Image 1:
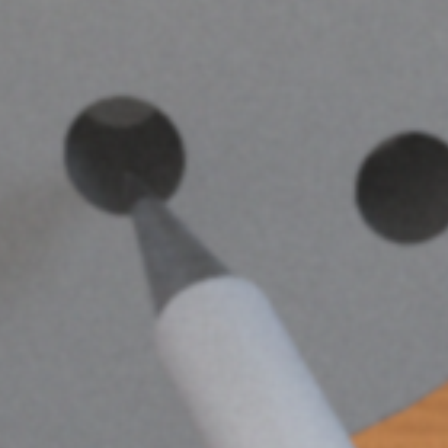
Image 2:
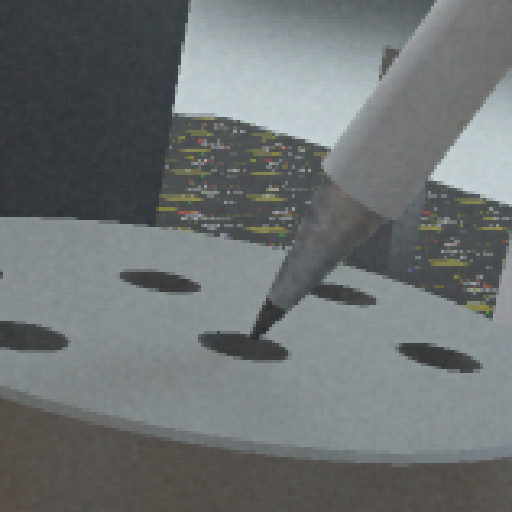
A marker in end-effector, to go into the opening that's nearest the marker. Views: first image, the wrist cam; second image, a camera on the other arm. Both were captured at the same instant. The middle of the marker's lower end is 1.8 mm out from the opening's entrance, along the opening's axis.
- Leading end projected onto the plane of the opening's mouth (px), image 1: (127, 171)
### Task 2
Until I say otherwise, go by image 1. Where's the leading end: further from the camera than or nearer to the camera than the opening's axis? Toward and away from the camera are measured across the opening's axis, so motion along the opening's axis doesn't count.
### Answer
Further
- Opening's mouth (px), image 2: (243, 346)
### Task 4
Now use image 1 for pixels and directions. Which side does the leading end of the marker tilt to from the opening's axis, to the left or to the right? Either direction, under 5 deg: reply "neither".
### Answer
Left
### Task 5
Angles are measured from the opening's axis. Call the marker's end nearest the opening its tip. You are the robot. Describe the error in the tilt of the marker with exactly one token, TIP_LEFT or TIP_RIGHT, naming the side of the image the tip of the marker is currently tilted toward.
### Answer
TIP_LEFT
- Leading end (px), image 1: (128, 176)
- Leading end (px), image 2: (252, 338)
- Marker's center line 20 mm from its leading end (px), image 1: (188, 284)
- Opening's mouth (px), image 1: (125, 157)
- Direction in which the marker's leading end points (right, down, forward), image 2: [-0.50, 0.71, 0.49]
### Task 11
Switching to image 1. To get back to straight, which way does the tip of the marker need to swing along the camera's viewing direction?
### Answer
Away from the camera
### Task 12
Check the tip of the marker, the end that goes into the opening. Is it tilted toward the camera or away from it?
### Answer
Toward the camera
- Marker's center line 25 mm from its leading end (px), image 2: (351, 203)
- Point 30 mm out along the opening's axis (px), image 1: (133, 246)
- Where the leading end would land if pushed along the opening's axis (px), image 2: (250, 349)
